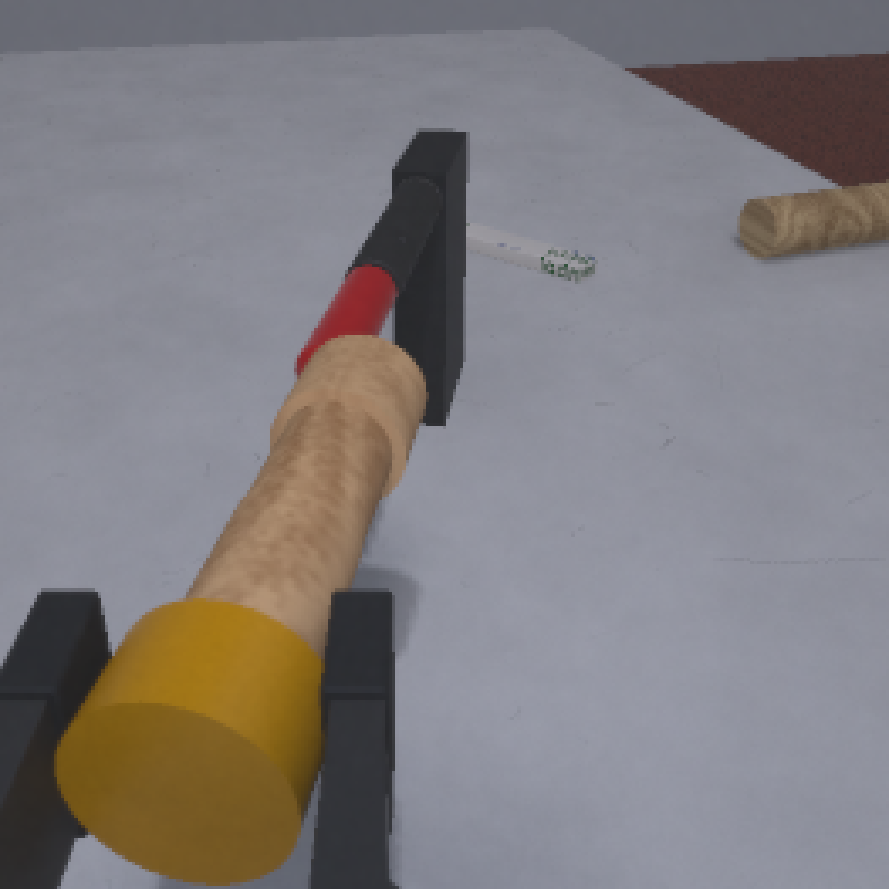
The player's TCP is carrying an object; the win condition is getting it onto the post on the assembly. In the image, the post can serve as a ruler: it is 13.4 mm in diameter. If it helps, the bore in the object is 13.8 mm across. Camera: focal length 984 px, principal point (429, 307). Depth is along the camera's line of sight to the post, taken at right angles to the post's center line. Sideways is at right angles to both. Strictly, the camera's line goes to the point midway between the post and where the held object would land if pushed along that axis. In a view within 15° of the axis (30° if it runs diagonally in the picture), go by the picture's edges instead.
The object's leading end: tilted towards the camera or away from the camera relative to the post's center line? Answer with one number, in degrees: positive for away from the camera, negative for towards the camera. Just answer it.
+1

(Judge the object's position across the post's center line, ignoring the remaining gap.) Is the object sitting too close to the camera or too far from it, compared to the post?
Too close

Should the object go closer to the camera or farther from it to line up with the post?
Farther

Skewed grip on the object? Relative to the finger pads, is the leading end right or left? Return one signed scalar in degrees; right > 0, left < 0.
+10

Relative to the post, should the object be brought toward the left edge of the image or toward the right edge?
It should be brought toward the left edge.

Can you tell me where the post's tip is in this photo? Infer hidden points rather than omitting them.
(323, 377)

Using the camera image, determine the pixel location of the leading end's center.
(365, 390)

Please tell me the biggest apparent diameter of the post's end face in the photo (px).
45

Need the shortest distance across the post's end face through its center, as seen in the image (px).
37

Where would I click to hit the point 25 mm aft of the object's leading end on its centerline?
(331, 461)

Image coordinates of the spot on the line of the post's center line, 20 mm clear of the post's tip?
(294, 430)

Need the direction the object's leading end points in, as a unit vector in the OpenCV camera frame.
[0.17, -0.42, 0.89]

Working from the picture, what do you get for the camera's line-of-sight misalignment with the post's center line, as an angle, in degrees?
34

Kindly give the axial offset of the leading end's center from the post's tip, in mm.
10.9

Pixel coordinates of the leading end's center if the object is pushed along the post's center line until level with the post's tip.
(377, 362)

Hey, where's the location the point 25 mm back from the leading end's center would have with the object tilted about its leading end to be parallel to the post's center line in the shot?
(331, 464)
